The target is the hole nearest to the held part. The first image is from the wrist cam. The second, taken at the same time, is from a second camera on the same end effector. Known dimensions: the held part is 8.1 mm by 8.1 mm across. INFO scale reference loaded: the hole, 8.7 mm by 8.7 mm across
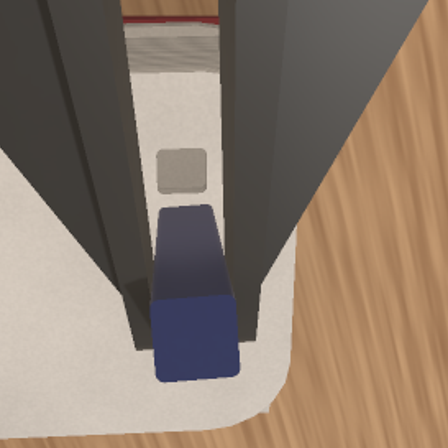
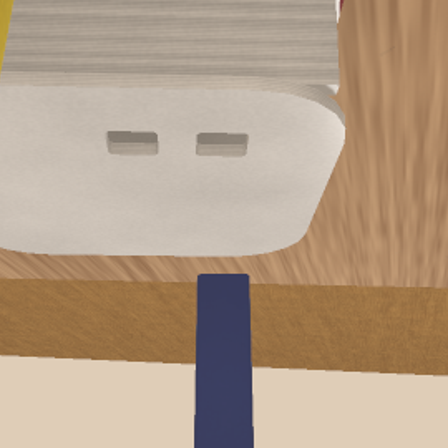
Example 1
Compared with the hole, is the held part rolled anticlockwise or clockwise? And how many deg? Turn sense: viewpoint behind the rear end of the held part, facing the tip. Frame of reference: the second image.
anticlockwise, 3°
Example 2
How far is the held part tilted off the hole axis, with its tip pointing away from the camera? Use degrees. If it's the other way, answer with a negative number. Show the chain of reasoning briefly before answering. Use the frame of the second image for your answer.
If it were straight, the held part would be seen about 74° from end-on
It's seen about 54° from end-on
Its rear end leans 74 - 54 = 20° nearer to the camera, so its tip points further from the camera
So: 20
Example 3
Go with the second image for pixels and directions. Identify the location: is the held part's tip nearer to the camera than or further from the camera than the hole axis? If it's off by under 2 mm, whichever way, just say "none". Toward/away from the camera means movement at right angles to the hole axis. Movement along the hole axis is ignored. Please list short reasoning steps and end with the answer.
The second image: tip at [223, 288], hole at [221, 145]
The first image: tip at [187, 232], hole at [181, 171]
Let g be the gap along the axis, d the offset away from the second image's camera, and s the offset to the right in the second image
s ≈ 0.2 mm
In the second image it looks 22.3 mm out along the axis: 0.9 g + 0.44 d = 22.3
In the first image it looks 9.2 mm out along the axis: 0.44 g + 0.9 d = 9.2
Solving: g = 26.0 mm, d = -2.5 mm
So: nearer
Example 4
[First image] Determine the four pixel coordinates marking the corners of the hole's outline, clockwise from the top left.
[156, 149], [206, 147], [206, 192], [157, 194]
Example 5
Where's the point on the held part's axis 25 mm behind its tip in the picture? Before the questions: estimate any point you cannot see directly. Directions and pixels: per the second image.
[223, 432]
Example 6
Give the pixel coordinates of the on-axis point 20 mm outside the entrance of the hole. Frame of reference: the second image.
[222, 256]
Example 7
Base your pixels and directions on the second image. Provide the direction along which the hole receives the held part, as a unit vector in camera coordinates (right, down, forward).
[0.00, -0.97, 0.25]
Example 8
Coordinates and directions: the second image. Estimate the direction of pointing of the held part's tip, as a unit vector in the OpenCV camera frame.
[0.00, -0.83, 0.55]
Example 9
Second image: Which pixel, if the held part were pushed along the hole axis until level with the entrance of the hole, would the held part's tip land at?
[222, 137]
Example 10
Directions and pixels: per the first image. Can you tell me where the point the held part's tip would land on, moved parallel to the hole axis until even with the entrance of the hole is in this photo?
[181, 156]
